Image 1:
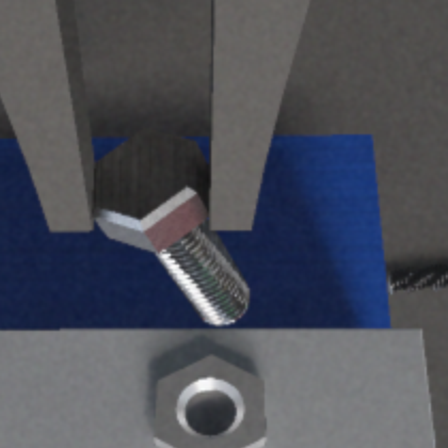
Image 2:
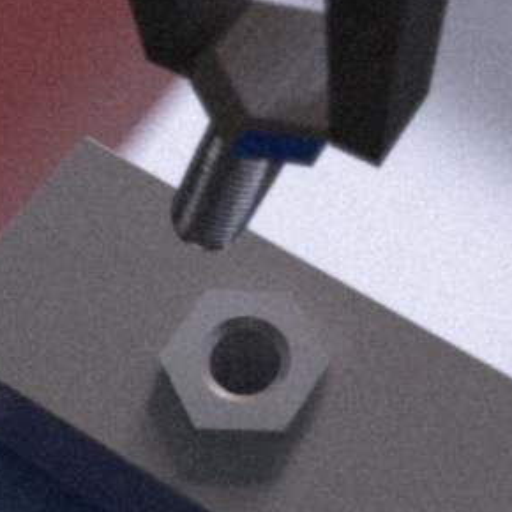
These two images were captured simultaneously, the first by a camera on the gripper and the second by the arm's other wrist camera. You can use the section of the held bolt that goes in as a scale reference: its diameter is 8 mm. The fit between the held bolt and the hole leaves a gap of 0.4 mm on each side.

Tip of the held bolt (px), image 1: [223, 300]
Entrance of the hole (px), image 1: [210, 408]
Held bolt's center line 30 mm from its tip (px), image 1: [144, 178]
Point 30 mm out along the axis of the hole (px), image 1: [201, 307]
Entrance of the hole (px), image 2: [244, 358]
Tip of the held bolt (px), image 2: [207, 217]
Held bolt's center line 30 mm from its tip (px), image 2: [287, 68]
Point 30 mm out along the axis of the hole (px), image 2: [232, 243]
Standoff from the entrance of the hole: 32.0 mm
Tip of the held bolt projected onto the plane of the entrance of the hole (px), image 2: [224, 343]
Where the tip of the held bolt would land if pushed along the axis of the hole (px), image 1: [229, 409]
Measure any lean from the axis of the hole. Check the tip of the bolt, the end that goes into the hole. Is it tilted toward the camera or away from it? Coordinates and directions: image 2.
Away from it
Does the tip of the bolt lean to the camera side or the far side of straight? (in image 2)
It leans to the far side, by 6°.
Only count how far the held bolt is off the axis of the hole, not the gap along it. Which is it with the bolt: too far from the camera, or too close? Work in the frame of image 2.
Too far from the camera, 2.2 mm.
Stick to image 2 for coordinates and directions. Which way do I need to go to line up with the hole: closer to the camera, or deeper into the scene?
Closer to the camera.
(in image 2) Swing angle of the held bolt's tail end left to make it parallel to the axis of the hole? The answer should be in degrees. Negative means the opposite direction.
16
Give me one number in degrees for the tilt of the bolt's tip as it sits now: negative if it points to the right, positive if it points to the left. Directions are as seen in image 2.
+16°
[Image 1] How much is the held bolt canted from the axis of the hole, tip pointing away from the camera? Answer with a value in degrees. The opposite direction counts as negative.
5
